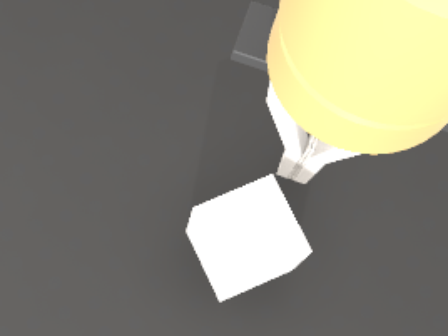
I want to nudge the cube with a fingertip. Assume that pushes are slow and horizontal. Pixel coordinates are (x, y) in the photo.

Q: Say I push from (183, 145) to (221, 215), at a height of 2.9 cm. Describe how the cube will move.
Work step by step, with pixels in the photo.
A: In the photo, it goes mostly down.
The center of mass is at (244, 240). Projected to the push's height, it's at (248, 235).
The push's line passes left of the center of mass.
Pushing down, left of the center of mass, turns it counterclockwise.
Answer: It slides, and turns counterclockwise by about 10° (seen from above).
